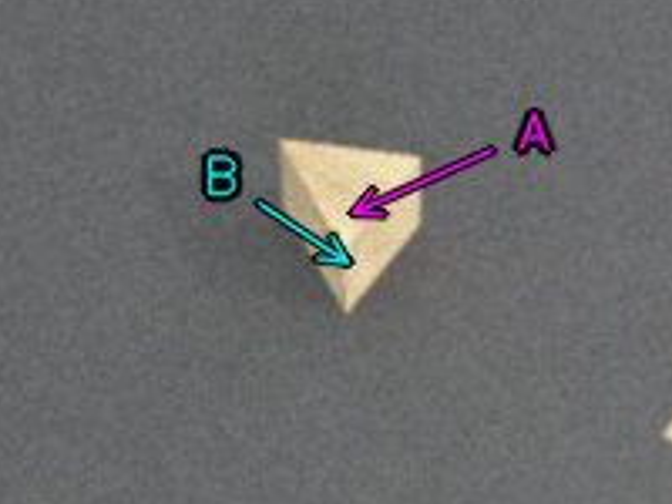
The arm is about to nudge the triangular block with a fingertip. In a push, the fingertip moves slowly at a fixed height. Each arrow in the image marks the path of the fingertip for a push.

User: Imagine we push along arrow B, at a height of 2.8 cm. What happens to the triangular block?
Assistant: It slides, and turns counterclockwise by about 15° (seen from above).
